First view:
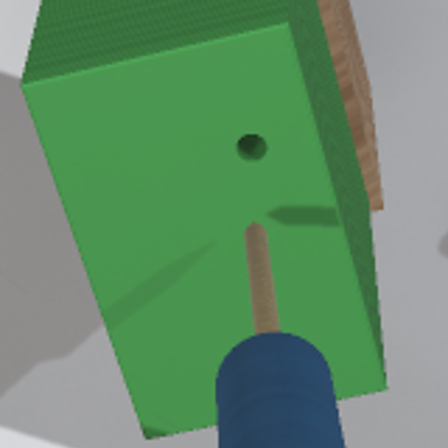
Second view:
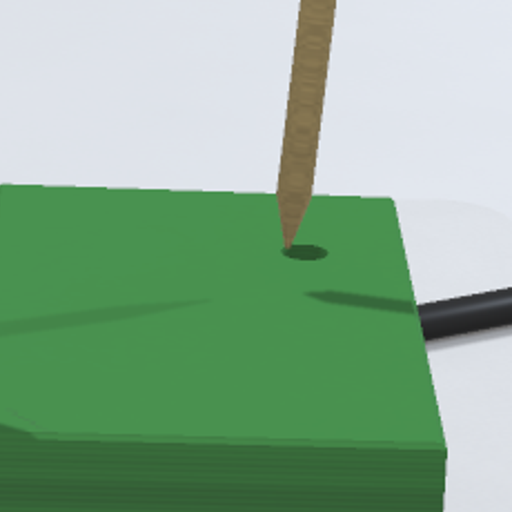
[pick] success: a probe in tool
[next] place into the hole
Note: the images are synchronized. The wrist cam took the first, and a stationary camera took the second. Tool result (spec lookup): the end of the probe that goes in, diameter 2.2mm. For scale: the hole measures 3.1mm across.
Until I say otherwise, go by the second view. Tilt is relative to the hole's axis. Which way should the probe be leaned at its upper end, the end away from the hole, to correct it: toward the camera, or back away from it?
Toward the camera

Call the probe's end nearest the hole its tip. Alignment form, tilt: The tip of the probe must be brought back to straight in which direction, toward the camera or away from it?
The tip must be brought back 10° away from the camera.

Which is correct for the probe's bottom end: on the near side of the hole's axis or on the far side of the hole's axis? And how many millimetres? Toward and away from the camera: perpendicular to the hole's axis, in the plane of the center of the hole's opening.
near side, 6.9 mm

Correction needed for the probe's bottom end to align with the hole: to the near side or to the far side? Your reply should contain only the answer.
far side

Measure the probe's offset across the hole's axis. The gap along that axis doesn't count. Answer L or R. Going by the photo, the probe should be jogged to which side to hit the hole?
R

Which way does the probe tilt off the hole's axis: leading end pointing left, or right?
left

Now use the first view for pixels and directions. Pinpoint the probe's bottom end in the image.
(254, 223)

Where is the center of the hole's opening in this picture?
(251, 147)

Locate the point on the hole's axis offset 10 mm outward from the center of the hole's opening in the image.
(251, 197)

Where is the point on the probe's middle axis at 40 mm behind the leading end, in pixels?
(274, 391)

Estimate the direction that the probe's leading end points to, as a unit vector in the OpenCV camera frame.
[-0.05, -0.34, 0.94]

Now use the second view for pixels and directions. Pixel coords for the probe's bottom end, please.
(287, 247)

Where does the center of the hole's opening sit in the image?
(304, 252)

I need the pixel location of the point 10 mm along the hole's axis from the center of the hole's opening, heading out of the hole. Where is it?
(311, 103)

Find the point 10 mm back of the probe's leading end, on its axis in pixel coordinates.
(307, 89)

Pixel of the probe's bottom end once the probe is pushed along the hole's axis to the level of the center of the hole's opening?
(285, 288)

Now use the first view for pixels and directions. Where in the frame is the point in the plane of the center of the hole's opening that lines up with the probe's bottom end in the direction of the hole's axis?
(254, 209)
